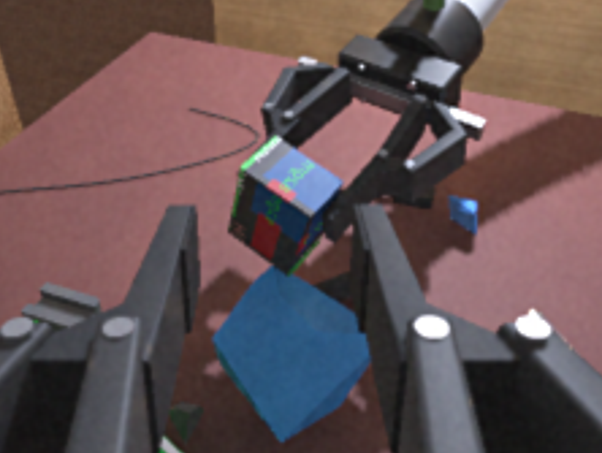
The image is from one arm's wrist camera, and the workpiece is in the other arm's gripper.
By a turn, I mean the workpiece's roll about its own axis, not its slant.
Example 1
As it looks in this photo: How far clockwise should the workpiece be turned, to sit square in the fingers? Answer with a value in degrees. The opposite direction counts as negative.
-15

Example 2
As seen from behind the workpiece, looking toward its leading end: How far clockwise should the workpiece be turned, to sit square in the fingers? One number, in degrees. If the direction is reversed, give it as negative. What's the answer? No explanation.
15
